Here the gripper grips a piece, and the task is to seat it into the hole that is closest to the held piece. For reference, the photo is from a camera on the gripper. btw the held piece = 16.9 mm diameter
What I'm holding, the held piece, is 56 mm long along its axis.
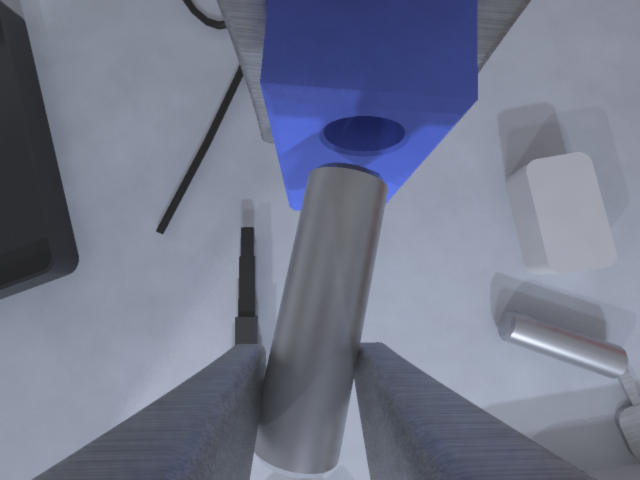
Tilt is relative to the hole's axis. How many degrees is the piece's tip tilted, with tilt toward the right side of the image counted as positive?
7.8°
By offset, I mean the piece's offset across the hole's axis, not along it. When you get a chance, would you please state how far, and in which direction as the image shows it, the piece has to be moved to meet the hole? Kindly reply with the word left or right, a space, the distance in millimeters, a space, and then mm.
right 3 mm
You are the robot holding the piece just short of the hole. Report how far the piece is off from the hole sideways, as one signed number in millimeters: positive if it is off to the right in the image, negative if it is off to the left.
-3 mm
